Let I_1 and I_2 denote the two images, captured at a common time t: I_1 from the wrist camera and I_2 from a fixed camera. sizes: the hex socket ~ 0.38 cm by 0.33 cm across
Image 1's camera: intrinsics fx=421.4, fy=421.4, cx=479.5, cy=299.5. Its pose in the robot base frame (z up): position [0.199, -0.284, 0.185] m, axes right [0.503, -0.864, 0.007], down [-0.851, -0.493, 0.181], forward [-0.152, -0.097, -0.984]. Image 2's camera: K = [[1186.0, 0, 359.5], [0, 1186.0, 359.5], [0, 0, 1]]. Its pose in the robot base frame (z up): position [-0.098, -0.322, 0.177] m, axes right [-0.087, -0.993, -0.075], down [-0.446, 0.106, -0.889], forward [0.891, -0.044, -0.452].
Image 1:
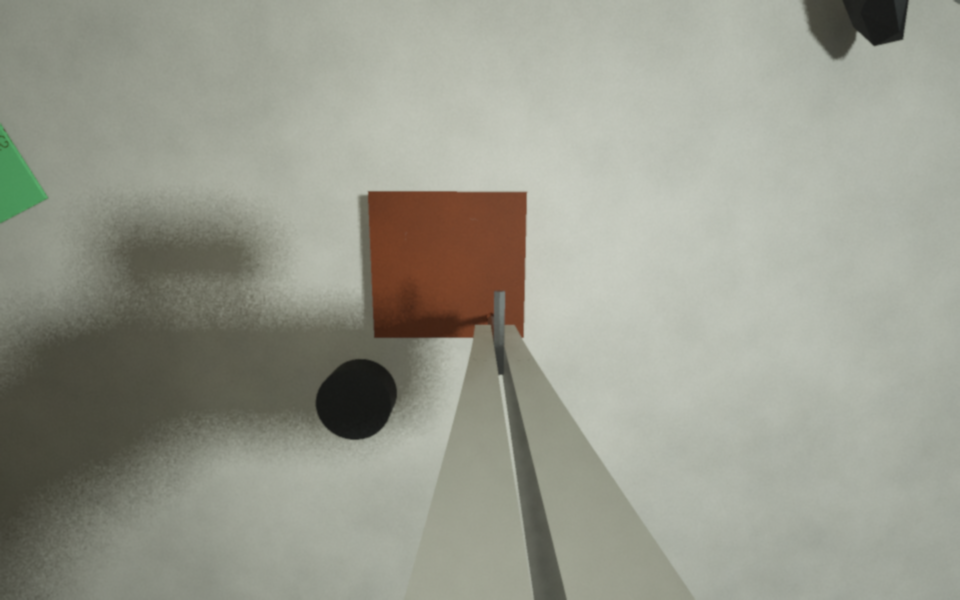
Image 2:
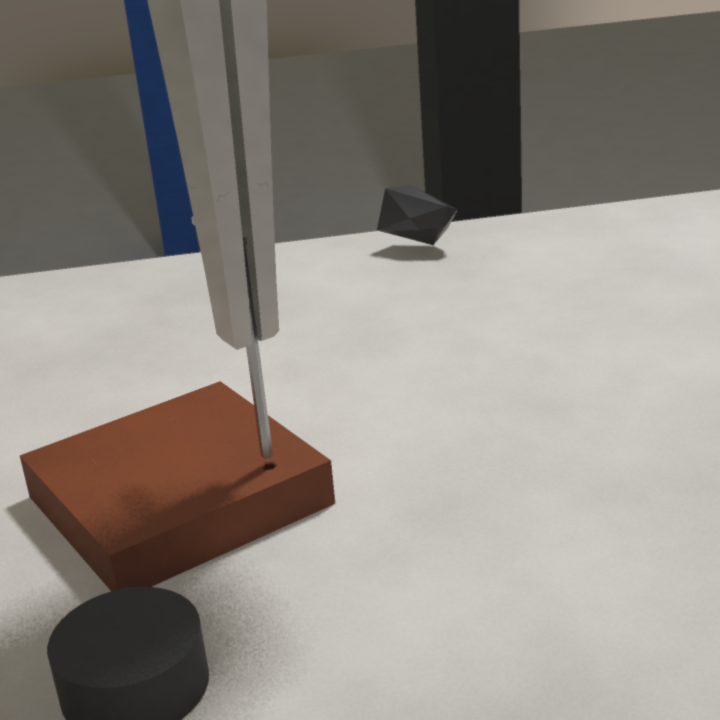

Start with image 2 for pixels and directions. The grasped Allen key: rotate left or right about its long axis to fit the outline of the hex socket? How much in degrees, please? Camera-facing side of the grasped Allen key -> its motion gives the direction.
Can't tell exactly from this view: probably between 21° left and 10° right. A closer look or another angle would help.
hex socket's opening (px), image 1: [491, 317]
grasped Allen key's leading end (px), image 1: [491, 319]
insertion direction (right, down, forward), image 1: [-0.01, -0.18, 0.98]
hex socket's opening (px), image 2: [268, 465]
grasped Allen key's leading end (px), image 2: [266, 455]
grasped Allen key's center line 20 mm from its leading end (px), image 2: [257, 388]
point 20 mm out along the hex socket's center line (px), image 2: [259, 398]
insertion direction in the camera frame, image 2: [0.08, 0.89, 0.45]
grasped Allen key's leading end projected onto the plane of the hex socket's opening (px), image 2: [268, 465]
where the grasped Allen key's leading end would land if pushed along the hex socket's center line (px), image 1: [490, 317]
